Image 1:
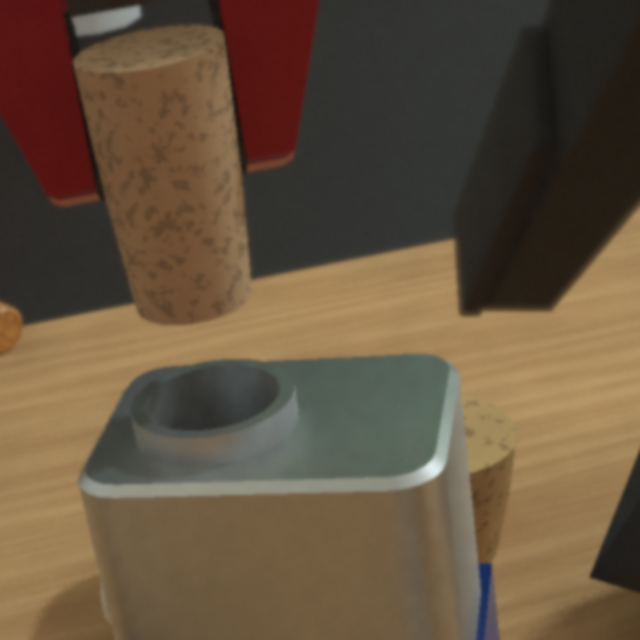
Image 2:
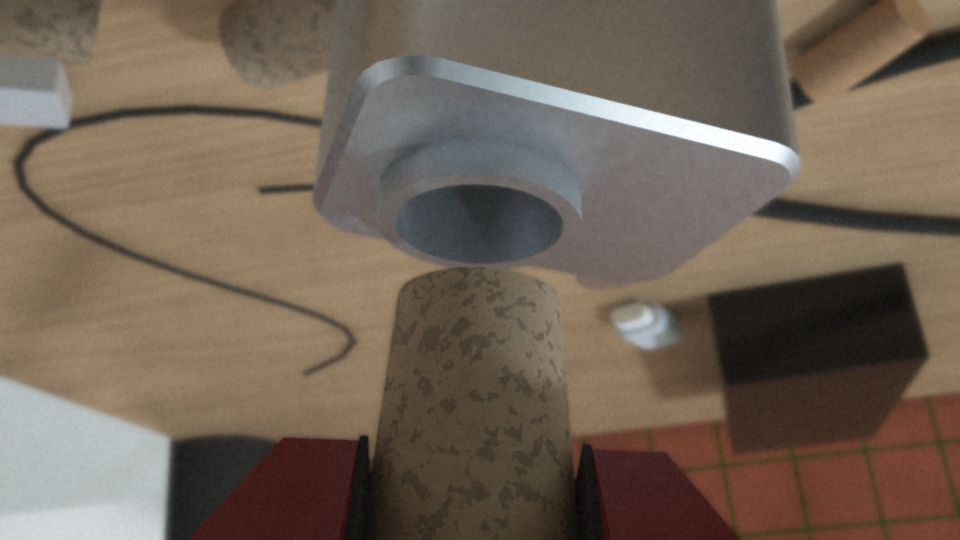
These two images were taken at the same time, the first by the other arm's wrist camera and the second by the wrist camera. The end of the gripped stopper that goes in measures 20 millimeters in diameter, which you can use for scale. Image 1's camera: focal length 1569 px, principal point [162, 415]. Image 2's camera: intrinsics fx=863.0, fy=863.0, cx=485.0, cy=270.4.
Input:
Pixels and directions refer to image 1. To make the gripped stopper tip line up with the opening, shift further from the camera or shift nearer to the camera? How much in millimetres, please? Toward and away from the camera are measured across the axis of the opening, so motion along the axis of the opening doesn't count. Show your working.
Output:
Image 1: leading end at [194, 299], opening at [211, 396]
Image 2: leading end at [478, 301], opening at [479, 227]
Let g be the gap along the axis, d the offset away from image 1's camera, and s the offset to the right in image 1
s ≈ 0.0 mm
In image 1 it looks 14.8 mm out along the axis: 0.89 g + 0.45 d = 14.8
In image 2 it looks 7.9 mm out along the axis: 0.88 g - 0.47 d + 0.02 s = 7.9
Solving: g = 12.9 mm, d = 7.4 mm
Final answer: nearer, 7.4 mm
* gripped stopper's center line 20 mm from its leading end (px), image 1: [171, 173]
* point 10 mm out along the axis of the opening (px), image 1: [201, 336]
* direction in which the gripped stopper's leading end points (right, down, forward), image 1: [0.17, 0.87, 0.46]
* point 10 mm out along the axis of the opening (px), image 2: [476, 303]
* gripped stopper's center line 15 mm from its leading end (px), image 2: [474, 439]
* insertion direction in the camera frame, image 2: [0.03, -0.91, 0.42]
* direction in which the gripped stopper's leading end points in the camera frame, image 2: [0.03, -0.91, 0.42]
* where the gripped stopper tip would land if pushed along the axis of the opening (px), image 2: [482, 197]
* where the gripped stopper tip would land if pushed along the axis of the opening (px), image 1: [207, 375]

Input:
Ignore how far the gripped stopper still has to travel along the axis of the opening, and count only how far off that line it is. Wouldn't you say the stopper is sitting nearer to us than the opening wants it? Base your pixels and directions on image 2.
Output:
Yes
